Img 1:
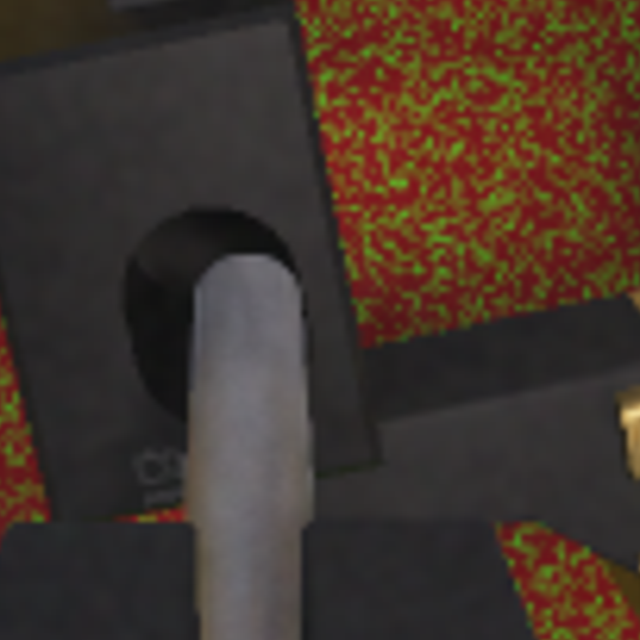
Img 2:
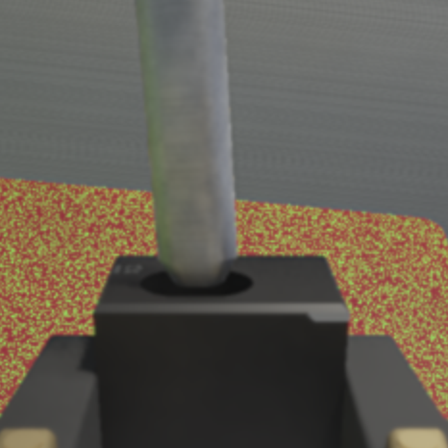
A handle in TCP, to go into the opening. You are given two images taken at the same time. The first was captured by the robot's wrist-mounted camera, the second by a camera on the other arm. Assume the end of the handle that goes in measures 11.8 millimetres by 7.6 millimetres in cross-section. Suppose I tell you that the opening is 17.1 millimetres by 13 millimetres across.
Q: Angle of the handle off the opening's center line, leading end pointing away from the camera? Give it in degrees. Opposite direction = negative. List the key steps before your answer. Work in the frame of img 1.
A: If it were straight, the handle would be seen about 17° from end-on
It's seen about 21° from end-on
Its rear end leans 21 - 17 = 4° further from the camera, so its leading end points nearer to the camera
=> -4

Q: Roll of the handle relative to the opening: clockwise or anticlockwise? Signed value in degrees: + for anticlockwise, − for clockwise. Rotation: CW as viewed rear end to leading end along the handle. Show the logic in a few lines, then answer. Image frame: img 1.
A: Across its leading end, its midline runs from [216, 311] to [279, 310]
Matched to the opening, that would run from [216, 316] to [279, 305]
So it's rolled about 11° clockwise
=> -11

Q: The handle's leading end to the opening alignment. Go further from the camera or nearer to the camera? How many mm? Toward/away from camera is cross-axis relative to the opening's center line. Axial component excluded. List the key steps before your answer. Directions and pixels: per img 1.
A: Img 1: leading end at [247, 310], opening at [217, 320]
Img 2: leading end at [199, 282], opening at [196, 282]
Let g be the gap along the axis, d the offset away from img 1's camera, and s the offset to the right in img 1
s ≈ 2.3 mm
In img 1 it looks -0.3 mm out along the axis: 0.29 g + 0.96 d - 0.02 s = -0.3
In img 2 it looks 0.1 mm out along the axis: 0.94 g + 0.02 d - 0.33 s = 0.1
Solving: g = 0.9 mm, d = -0.5 mm
=> 0.5 mm further

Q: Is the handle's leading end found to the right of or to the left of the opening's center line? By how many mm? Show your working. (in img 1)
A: Leading end at [247, 310], opening at [217, 320]
Gap along the axis ≈ 0.9 mm
Pushed straight in, it lands at [247, 307]
Its miss has a component of 31.9 px to the right
Scale that way ≈ 13.72 px/mm
Offset = 31.9 / 13.72 = 2.3 mm
=> 2.3 mm right

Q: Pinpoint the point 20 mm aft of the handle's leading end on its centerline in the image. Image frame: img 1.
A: [248, 419]

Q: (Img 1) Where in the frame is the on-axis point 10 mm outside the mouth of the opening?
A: [224, 361]

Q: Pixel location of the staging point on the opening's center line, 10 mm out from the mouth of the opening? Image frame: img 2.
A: [195, 217]

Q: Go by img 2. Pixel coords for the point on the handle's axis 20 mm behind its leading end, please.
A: [189, 143]

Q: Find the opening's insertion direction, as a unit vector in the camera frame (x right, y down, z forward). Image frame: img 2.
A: [0.00, 0.92, 0.39]

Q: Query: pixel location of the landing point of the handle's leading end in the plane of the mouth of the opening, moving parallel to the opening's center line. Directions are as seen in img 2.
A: [199, 287]

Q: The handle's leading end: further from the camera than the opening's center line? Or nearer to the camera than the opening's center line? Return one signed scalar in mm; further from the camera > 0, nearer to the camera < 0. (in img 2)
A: -2.4

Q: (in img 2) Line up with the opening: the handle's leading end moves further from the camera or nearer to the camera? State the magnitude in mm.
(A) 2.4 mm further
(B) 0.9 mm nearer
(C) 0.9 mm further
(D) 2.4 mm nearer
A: A
